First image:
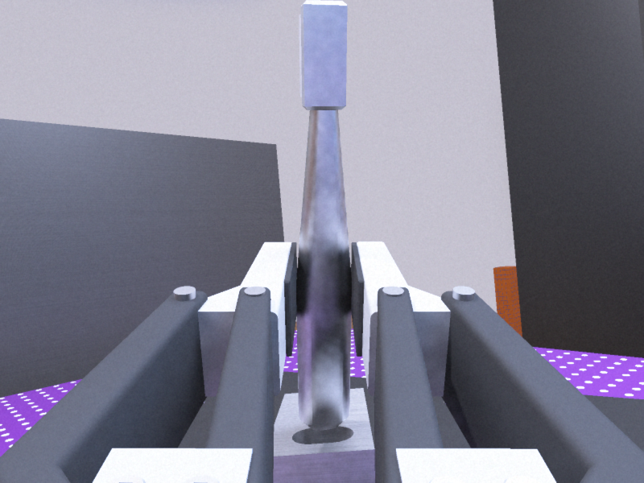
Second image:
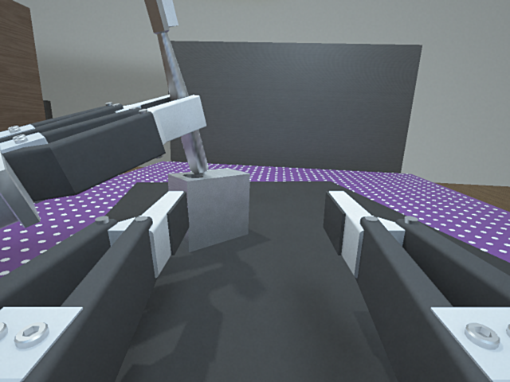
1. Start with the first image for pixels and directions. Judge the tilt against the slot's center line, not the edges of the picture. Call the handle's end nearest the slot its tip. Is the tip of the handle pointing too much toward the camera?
No
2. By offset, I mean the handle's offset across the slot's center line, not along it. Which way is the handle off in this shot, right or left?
It's off to the right.
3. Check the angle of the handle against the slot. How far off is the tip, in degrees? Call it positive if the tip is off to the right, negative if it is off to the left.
-4°
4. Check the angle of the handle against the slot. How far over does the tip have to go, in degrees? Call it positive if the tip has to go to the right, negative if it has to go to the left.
+4°
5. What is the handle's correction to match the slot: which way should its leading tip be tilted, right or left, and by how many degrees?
Right, 4 degrees
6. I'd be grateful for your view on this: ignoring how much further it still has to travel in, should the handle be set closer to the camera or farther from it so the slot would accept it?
closer
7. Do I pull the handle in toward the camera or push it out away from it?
Pull it in toward the camera, 6 mm.
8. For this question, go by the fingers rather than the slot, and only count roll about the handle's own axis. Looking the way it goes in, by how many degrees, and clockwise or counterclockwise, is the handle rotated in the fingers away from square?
It's rotated 12° counterclockwise away from square.
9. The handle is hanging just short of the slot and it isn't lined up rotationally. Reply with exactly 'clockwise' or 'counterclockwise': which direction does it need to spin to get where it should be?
clockwise
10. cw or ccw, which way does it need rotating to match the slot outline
cw
